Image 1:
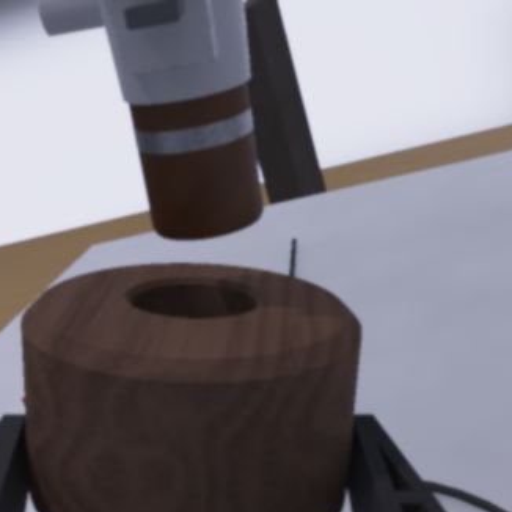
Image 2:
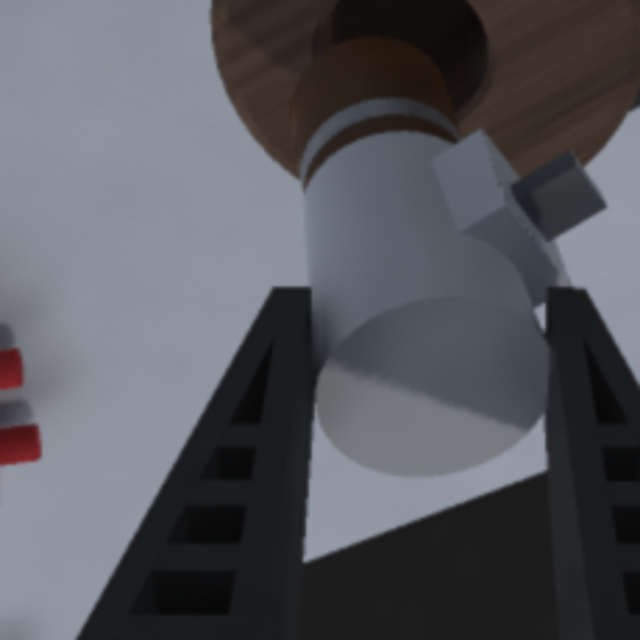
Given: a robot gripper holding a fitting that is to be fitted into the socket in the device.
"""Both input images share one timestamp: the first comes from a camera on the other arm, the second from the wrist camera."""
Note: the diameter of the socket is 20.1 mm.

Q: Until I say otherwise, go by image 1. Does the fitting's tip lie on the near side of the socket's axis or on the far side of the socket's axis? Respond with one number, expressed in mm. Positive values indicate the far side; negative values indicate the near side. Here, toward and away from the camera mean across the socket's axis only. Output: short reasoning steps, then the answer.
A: Image 1: tip at (208, 221), socket at (194, 296)
Image 2: tip at (368, 101), socket at (404, 56)
Let g be the gap along the axis, d the offset away from image 1's camera, and s the offset to the right in image 1
s ≈ 1.9 mm
In image 1 it looks 11.6 mm out along the axis: 0.96 g + 0.29 d = 11.6
In image 2 it looks -3.4 mm across the axis (right is positive): -0.72 d - 0.69 s = -3.4
Solving: g = 11.2 mm, d = 2.9 mm
So: 2.9

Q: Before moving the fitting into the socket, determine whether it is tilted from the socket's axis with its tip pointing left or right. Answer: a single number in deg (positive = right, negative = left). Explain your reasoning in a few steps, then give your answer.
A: Tip at (208, 221)
30 mm back along its center line: (174, 18)
If it were straight, that would be at (215, 14)
The difference has a component of 40.6 px left
At about 7.04 px/mm, that's 40.6 / 7.04 = 5.8 mm
Its tail end leans asin(5.8 / 30) = 11° that way, so its tip points right
So: 11

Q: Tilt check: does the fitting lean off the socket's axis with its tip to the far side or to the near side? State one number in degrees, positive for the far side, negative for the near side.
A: 5

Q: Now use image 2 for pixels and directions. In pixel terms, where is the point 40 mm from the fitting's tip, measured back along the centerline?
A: (422, 334)

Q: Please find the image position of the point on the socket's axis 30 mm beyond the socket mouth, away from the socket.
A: (390, 183)

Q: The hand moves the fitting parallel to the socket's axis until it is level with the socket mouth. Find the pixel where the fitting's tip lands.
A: (374, 58)

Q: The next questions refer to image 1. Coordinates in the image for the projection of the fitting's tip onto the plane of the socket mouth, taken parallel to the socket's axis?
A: (206, 291)

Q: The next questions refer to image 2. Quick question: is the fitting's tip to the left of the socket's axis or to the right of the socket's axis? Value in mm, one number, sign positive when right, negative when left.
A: -3.4
